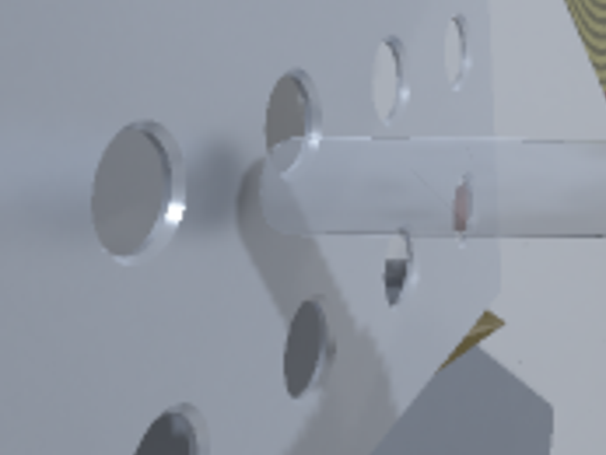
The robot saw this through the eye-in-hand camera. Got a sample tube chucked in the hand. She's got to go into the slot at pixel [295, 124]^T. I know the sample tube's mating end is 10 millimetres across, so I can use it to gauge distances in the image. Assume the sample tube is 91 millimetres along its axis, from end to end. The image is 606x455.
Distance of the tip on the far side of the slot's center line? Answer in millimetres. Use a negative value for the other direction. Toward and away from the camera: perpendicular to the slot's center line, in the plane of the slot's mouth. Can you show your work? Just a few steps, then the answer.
Tip at (283, 185), slot at (295, 124)
Gap along the axis ≈ 3.1 mm
Pushed straight in, it lands at (252, 185)
Its miss has a component of 38.8 px towards the camera
Scale that way ≈ 4.91 px/mm
Offset = 38.8 / 4.91 = 7.9 mm
Answer: -7.9
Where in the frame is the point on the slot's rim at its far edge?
(318, 125)
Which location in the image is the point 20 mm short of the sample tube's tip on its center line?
(481, 187)
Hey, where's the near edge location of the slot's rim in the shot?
(269, 122)
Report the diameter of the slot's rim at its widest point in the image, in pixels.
98
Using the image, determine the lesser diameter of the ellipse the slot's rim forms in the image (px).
49
